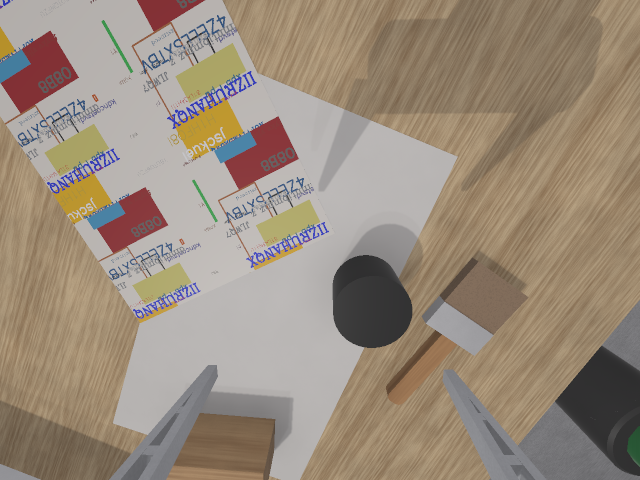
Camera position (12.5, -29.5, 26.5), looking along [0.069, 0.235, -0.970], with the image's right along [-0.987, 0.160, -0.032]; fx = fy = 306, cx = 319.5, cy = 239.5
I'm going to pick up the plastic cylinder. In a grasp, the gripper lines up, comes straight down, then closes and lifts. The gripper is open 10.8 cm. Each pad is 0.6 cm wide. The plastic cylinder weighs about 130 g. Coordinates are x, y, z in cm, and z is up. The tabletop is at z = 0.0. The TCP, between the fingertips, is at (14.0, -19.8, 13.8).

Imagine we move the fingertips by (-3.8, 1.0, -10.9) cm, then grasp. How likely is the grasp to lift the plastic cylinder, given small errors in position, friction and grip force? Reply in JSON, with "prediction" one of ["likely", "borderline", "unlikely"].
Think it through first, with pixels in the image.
Open fingertips: (311, 289) and (443, 290)
Their height above the table: 3.0 cm
Way in: clear.
The fingers overlap it by 2.3 cm from their tips.
Width at the pads: 5.8 cm
Once gripped, the pads press on it about 15° from head-on.
Weight: about 130 g
Center of mass: (368, 298), 0.9 cm horizontally from the middle of where it's gripped
The pads can hold that.
Answer: {"prediction": "likely"}

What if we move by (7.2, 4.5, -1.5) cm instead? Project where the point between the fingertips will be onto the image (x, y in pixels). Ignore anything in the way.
(218, 437)

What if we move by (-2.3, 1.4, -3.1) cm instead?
(371, 353)

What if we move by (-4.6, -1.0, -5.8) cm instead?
(397, 291)

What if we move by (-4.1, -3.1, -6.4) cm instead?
(385, 258)
